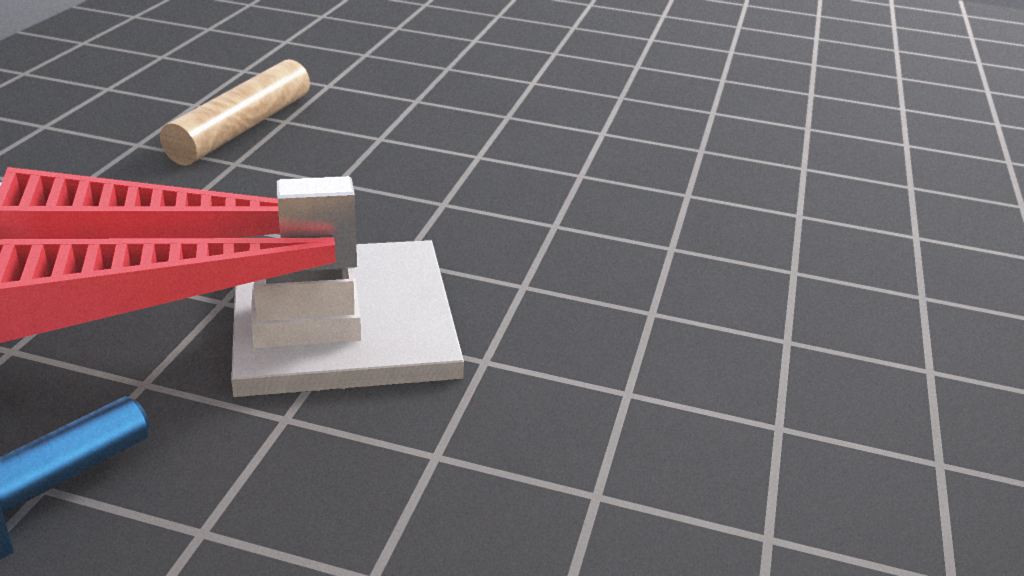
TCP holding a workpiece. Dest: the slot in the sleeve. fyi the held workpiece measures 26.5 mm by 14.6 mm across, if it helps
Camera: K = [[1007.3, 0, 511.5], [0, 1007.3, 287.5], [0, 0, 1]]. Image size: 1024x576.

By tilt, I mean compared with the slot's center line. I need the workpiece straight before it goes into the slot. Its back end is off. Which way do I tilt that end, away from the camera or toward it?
Toward the camera.
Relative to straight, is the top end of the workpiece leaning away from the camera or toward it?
It leans 3 degrees away from the camera.
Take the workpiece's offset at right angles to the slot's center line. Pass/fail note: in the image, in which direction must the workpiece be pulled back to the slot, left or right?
Left
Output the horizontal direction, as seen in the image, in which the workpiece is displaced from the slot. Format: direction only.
right
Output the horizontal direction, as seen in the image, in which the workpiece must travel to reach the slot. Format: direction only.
left
